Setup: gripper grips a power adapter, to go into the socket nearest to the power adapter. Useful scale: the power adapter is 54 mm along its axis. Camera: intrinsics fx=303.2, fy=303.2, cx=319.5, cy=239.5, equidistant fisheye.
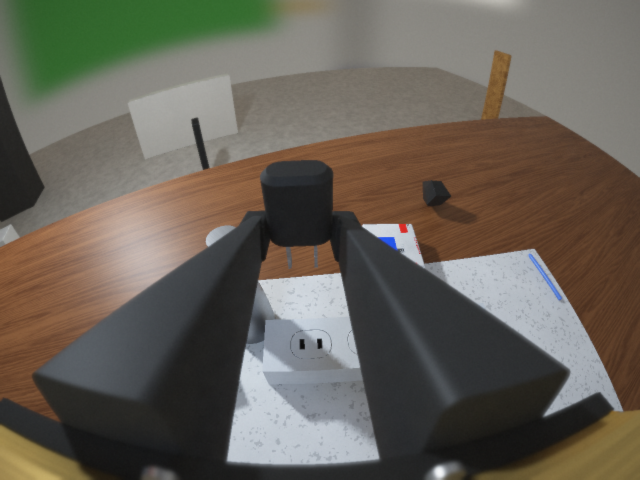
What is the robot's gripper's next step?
It's lined up and straight, so guide it straight in.
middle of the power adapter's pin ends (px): [303, 263]
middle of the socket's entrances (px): [311, 343]
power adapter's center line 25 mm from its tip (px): [300, 225]
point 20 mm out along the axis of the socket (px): [309, 330]
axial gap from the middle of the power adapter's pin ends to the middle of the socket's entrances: 87.0 mm
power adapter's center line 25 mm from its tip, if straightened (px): [300, 225]
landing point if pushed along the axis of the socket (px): [310, 344]
